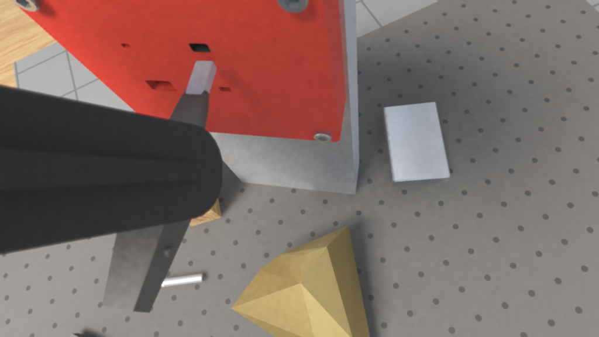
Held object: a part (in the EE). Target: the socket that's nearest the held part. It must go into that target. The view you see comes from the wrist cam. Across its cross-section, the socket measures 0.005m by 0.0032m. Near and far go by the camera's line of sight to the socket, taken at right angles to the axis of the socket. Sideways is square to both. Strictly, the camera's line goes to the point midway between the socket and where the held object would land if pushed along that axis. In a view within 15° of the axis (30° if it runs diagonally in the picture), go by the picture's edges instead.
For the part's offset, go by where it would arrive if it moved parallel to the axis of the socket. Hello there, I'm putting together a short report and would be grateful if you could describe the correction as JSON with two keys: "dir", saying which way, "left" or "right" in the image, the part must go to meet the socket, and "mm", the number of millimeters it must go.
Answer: {"dir": "left", "mm": 3}

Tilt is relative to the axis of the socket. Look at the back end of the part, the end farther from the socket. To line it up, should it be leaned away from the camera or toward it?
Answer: Away

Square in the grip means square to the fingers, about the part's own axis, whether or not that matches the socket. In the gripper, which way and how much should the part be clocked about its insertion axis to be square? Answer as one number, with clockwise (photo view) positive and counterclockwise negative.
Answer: -14°

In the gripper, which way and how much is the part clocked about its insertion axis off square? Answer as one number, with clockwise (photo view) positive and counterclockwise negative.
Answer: 14°

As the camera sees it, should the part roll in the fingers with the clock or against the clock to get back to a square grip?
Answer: against the clock

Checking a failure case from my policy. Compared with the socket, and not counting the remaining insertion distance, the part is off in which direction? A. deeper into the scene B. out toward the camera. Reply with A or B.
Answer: A

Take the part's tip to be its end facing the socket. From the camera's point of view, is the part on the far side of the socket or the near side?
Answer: The far side
